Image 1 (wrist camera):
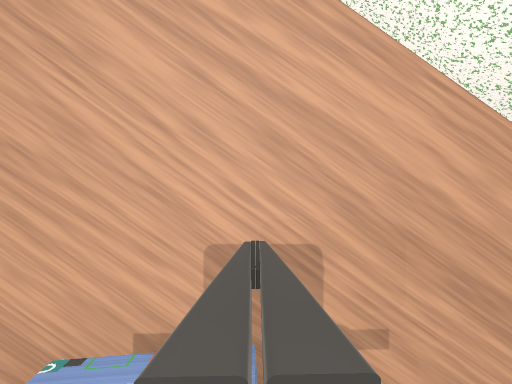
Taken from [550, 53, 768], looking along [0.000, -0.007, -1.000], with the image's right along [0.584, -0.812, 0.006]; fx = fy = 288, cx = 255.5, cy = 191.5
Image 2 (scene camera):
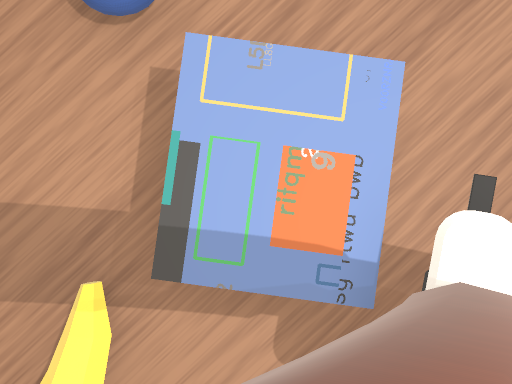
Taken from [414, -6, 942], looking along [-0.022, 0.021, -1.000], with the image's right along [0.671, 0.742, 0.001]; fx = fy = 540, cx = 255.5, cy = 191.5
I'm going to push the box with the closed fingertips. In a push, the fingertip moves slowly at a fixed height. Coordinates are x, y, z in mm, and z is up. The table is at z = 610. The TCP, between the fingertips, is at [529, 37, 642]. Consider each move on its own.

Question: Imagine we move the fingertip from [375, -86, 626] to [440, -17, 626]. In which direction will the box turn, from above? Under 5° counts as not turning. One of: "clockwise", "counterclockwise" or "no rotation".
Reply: counterclockwise

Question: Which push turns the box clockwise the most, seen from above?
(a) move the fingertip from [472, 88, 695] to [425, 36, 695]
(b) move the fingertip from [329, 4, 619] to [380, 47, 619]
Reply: (b)

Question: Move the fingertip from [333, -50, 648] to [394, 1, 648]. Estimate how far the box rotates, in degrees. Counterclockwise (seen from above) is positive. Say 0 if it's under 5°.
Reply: 0

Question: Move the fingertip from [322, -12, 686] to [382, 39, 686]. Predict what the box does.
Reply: It slides, and turns clockwise by about 25° (seen from above).
